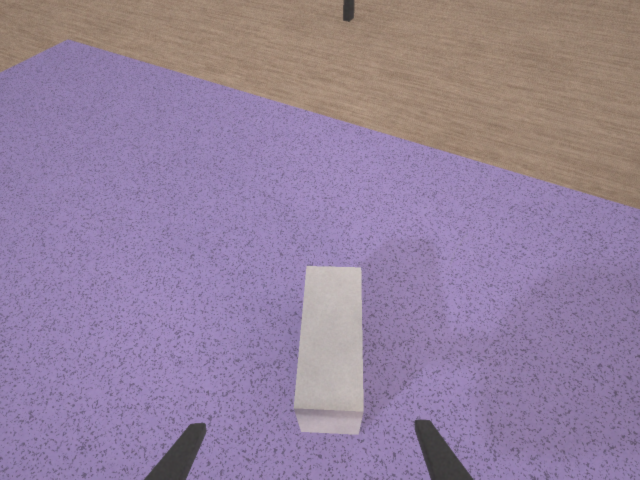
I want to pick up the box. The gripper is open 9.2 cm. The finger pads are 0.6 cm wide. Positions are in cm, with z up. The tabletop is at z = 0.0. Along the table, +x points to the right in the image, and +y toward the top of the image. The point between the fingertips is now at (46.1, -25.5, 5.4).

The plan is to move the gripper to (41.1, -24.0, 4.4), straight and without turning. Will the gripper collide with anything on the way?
Yes

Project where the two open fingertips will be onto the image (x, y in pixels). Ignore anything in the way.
(115, 401) and (302, 397)
